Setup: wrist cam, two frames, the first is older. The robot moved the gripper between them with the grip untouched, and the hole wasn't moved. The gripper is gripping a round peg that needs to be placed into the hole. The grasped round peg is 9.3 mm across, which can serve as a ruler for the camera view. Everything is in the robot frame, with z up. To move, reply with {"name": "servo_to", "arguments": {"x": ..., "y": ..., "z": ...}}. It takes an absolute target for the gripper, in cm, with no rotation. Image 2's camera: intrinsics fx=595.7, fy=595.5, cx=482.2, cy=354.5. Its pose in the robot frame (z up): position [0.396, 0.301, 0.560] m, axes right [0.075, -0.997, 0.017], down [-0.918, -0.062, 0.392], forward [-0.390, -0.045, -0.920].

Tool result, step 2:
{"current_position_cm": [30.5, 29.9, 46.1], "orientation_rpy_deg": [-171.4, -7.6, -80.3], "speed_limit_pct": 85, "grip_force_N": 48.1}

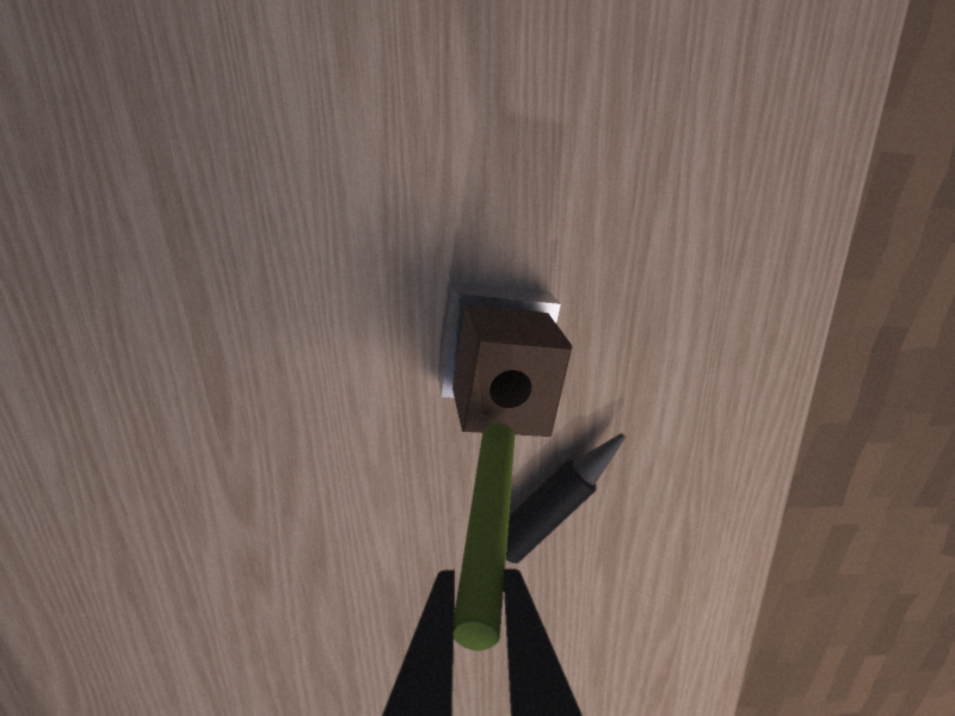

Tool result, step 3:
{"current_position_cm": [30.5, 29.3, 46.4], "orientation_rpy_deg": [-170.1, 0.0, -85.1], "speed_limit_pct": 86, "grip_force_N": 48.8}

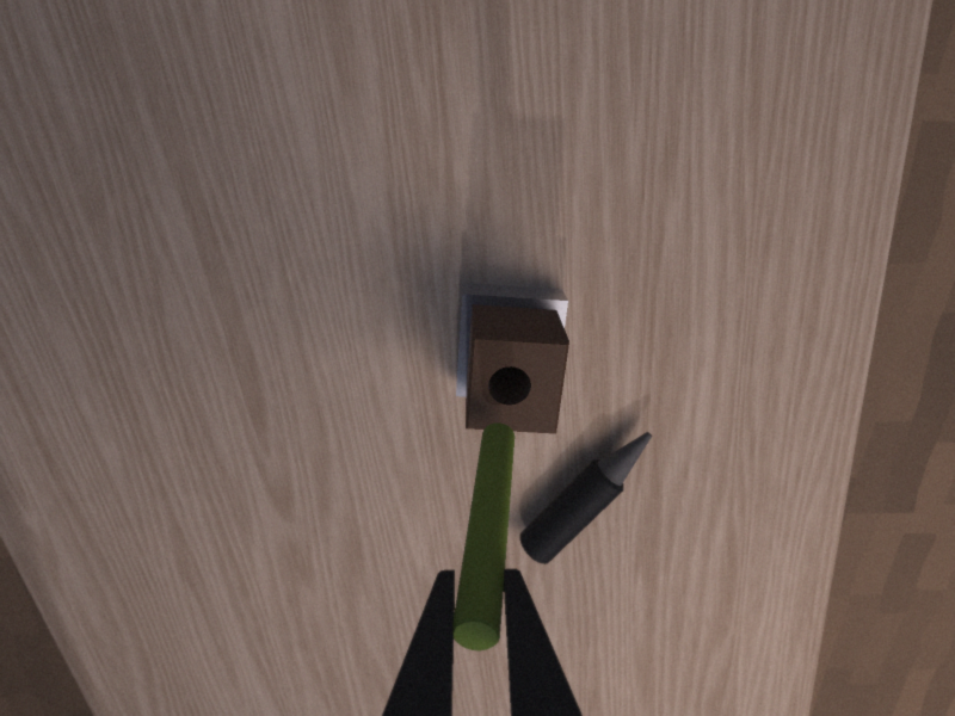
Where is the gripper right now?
[30.5, 29.3, 46.4]
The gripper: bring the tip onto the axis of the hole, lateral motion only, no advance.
{"name": "servo_to", "arguments": {"x": 31.7, "y": 29.1, "z": 46.4}}
